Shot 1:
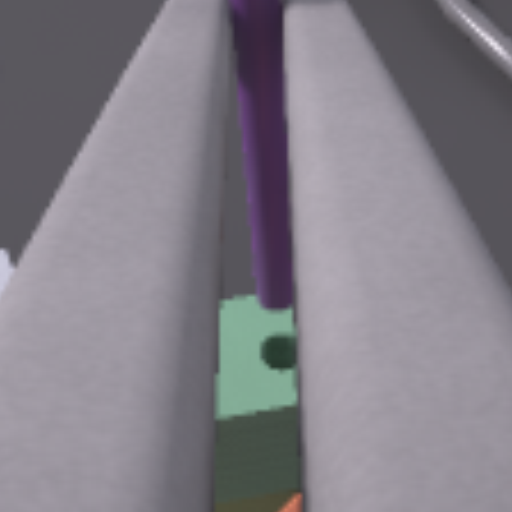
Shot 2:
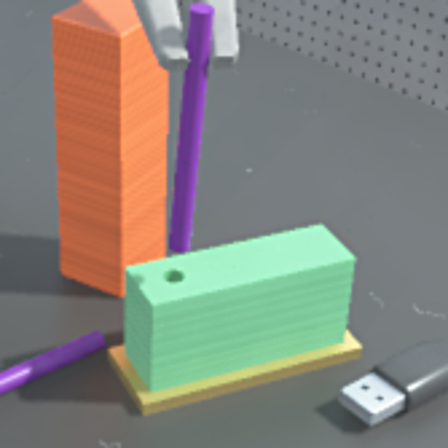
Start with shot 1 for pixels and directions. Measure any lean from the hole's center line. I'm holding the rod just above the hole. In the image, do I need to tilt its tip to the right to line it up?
No
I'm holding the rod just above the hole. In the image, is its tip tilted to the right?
Yes
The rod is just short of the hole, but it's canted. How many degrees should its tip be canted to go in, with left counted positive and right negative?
+3°
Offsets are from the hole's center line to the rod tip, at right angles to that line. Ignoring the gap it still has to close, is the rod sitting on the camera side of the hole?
No
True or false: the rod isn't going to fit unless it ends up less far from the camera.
True
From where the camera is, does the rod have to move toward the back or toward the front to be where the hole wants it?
front
